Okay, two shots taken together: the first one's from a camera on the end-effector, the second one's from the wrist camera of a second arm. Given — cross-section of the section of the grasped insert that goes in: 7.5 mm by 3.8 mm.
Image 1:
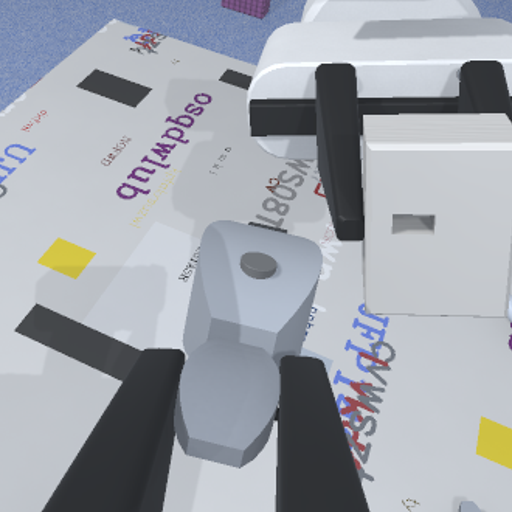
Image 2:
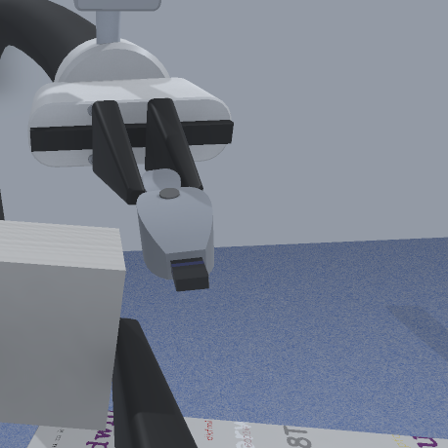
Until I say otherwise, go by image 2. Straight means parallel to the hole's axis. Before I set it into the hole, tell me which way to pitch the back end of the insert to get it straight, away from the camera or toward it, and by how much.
Away from the camera by 6°
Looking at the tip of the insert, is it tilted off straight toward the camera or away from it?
Away
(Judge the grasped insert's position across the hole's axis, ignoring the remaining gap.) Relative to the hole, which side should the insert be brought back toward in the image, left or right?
Left
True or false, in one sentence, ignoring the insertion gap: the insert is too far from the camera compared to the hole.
True, it is too far from the camera.
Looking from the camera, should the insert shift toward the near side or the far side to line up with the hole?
Near side
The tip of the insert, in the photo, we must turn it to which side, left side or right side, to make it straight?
right
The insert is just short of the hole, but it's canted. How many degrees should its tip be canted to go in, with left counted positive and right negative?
-2°
